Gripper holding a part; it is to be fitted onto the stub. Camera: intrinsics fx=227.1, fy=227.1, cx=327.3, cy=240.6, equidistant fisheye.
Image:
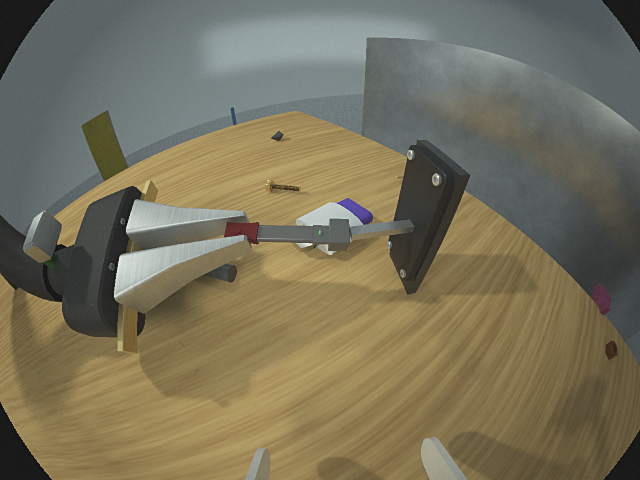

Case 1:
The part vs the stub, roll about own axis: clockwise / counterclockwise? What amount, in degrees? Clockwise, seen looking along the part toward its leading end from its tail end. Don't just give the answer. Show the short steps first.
Across its leading end, its midline runs from (347, 223) to (348, 247)
Matched to the stub, that would run from (346, 226) to (349, 245)
So it's rolled about 20° clockwise
=> Clockwise, 20 degrees

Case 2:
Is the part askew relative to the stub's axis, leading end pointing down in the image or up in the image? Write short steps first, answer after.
Leading end at (348, 235)
50 mm back along its center line: (262, 233)
If it were straight, that would be at (262, 246)
The difference has a component of 13.3 px up in the image
At about 1.73 px/mm, that's 13.3 / 1.73 = 7.7 mm
Its tail end leans asin(7.7 / 50) = 9° that way, so its leading end points down in the image
=> Down

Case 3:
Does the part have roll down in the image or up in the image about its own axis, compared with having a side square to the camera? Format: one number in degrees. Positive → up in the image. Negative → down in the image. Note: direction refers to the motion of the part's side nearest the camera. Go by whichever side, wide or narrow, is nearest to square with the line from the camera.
26

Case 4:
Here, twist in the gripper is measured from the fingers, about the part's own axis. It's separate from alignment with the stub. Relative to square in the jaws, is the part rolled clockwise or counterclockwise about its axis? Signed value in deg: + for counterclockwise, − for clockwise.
-5

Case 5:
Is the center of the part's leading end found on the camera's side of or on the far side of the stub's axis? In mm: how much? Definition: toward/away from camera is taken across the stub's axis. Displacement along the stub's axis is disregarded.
Can't tell exactly from this view: somewhere between 6.0 mm to the camera's side and 5.0 mm to the far side. I'd look again from closer, or from another side.

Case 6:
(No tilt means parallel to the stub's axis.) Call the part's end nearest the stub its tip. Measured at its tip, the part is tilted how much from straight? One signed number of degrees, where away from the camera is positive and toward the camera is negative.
-4°

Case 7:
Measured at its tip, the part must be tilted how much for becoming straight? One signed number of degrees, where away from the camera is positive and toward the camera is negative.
+4°
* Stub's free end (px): (350, 233)
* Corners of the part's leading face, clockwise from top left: (349, 218), (350, 243), (346, 251), (346, 228)
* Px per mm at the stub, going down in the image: 1.7
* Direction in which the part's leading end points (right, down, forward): [1.00, 0.02, 0.06]
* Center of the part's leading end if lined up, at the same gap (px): (347, 233)
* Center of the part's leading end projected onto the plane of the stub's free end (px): (350, 235)
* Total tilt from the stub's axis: 10 degrees
